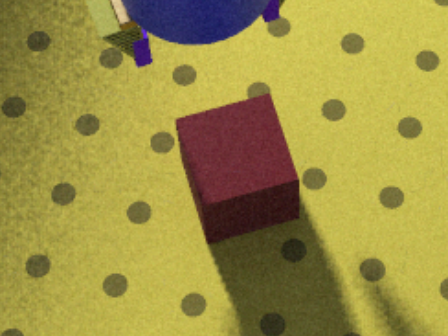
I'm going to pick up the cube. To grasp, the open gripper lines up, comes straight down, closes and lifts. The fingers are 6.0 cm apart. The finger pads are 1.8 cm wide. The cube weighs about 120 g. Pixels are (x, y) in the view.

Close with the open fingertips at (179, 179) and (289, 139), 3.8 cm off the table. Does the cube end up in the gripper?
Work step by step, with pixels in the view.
Way in: clear.
The fingers overlap it by 1.2 cm from their tips.
Width at the pads: 5.1 cm
Once gripped, the pads press on it head-on.
Weight: about 120 g
Center of mass: (238, 169), 0.1 cm horizontally from the middle of where it's gripped
The pads can hold that.
Answer: Yes
